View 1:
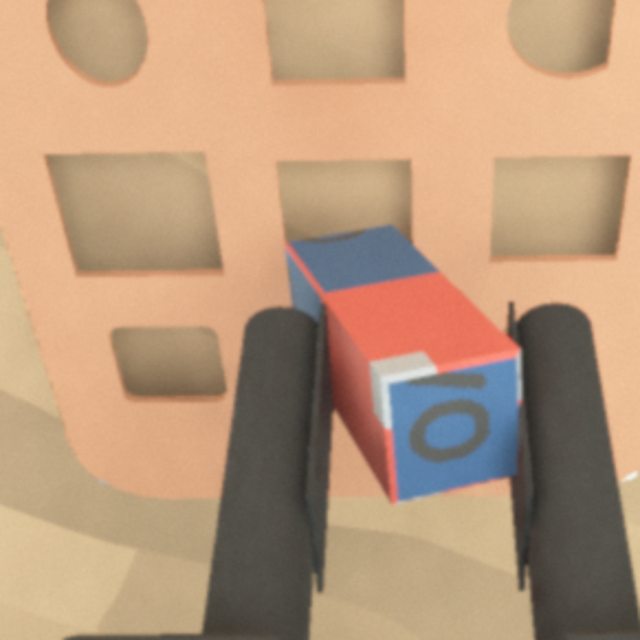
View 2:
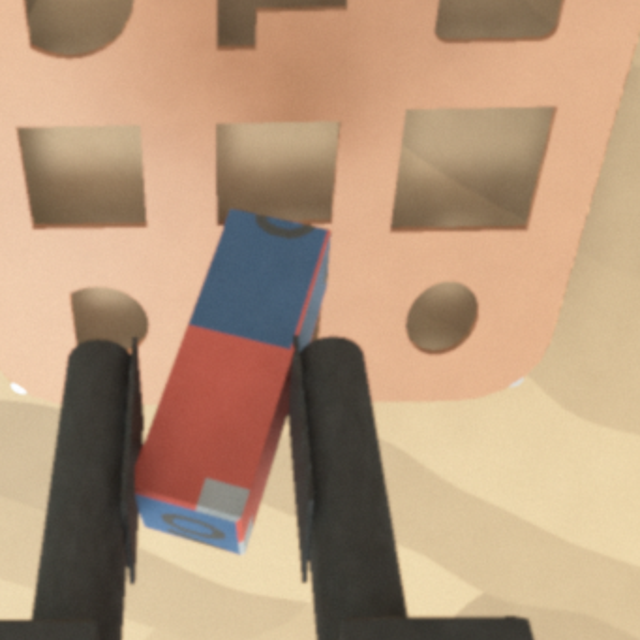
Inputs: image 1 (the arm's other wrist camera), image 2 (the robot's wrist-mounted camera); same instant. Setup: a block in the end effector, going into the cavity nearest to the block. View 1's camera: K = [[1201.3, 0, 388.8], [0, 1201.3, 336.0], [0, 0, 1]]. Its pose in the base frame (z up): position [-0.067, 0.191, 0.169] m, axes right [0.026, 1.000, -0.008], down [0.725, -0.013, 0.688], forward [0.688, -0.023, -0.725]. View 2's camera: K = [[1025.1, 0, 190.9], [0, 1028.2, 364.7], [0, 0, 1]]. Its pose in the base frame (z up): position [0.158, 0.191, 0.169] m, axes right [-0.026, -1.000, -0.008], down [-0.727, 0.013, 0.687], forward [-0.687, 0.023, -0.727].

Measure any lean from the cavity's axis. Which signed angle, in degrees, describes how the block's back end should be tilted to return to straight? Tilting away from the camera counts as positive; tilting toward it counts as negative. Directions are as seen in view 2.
-18°
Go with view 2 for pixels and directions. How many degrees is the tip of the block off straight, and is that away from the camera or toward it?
18°, toward the camera
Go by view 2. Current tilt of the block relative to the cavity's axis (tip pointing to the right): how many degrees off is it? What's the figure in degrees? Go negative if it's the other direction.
20
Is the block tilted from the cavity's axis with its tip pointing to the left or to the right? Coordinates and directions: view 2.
right
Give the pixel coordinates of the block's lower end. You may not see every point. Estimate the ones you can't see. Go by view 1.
(342, 284)
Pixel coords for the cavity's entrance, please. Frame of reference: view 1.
(346, 214)
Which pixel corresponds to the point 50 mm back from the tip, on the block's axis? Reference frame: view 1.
(454, 426)
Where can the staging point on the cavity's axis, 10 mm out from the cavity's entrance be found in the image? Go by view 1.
(344, 252)
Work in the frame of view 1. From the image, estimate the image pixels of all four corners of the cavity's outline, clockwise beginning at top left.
(275, 161), (411, 158), (413, 263), (287, 265)
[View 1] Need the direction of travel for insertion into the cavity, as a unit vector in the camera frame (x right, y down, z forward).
[0.01, -0.69, 0.73]
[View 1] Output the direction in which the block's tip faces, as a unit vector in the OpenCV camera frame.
[-0.29, -0.37, 0.88]
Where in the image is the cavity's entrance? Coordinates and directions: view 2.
(276, 176)
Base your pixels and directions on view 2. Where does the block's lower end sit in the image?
(281, 245)
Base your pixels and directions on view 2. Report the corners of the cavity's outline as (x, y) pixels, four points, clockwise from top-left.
(215, 123), (340, 121), (332, 224), (216, 226)
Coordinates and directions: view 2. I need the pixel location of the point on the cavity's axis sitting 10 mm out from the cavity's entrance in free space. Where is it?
(279, 207)
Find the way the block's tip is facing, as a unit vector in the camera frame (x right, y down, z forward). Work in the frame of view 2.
[0.31, -0.86, 0.41]
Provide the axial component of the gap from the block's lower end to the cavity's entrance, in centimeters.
1.92 cm
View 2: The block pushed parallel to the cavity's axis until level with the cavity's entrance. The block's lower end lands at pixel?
(275, 182)
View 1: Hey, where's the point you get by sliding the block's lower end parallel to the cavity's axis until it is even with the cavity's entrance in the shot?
(346, 207)
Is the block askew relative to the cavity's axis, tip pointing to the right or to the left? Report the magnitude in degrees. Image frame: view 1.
left, 16°
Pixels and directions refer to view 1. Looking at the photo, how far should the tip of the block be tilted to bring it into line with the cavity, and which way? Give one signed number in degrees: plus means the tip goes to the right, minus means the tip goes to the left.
16°
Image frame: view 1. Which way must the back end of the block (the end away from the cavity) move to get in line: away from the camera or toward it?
Away from the camera
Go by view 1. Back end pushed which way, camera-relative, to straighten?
Away from the camera.
